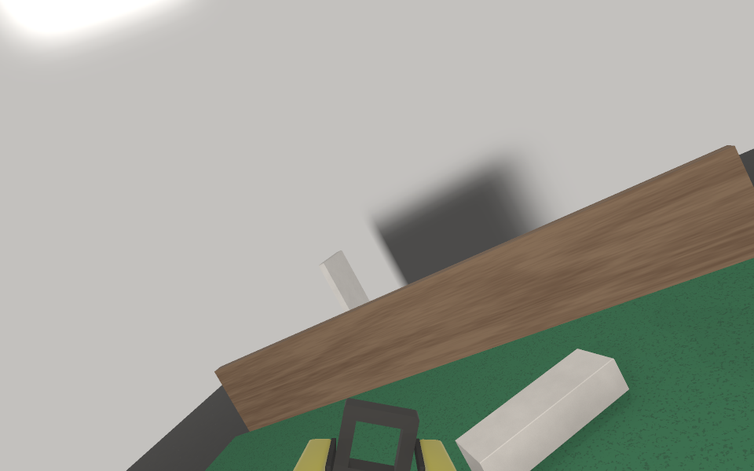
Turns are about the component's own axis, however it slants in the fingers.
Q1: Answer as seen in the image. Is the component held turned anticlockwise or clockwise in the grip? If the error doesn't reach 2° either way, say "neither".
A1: clockwise
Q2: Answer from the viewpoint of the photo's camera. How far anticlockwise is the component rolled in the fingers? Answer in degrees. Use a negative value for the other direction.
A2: -10
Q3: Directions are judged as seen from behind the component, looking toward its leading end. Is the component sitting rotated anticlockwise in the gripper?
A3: no
